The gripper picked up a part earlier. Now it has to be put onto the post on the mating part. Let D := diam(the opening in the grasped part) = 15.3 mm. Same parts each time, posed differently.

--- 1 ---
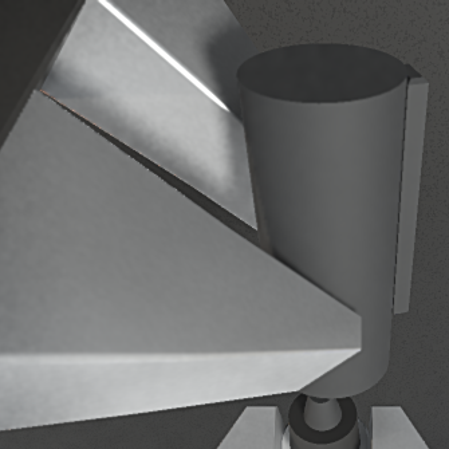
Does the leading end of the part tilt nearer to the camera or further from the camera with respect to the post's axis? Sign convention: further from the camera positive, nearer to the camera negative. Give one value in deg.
-9
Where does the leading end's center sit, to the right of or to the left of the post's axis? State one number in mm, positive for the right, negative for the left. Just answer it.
2
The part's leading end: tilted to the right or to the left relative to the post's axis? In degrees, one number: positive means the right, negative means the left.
-1
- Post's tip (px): (320, 393)
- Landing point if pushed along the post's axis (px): (334, 393)

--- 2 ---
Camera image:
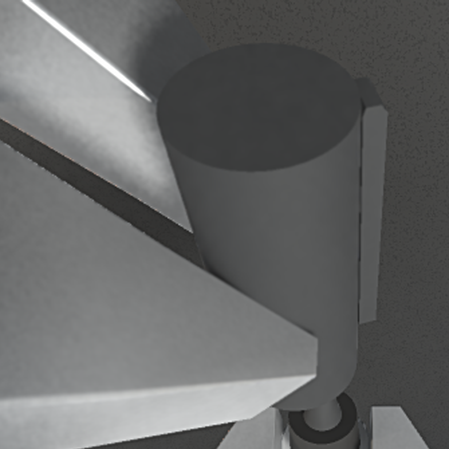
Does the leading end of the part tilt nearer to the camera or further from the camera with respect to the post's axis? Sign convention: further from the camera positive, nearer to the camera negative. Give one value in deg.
5
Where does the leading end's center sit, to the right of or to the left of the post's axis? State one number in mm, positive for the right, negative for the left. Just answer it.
-3
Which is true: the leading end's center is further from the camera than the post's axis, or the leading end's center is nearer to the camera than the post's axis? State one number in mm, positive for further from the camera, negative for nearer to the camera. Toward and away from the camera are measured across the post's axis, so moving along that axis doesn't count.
-2
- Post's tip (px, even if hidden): (320, 393)
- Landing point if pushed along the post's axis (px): (304, 406)

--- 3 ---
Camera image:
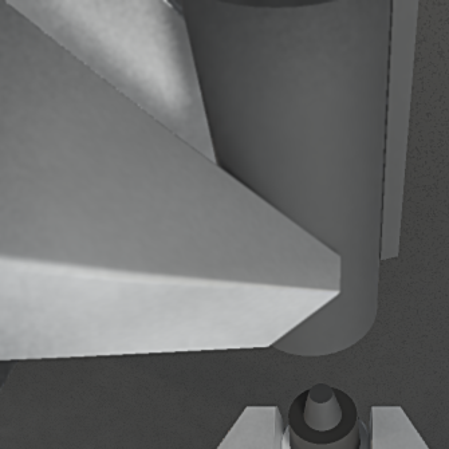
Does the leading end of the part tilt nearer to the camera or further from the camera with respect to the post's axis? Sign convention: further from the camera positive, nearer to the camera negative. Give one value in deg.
0
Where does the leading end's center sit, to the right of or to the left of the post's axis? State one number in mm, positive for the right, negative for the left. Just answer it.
0
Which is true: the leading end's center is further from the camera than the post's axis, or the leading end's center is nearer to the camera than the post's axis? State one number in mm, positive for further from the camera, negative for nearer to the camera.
0
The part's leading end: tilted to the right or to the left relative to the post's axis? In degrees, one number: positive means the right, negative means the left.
0
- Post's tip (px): (320, 393)
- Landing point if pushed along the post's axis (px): (320, 393)
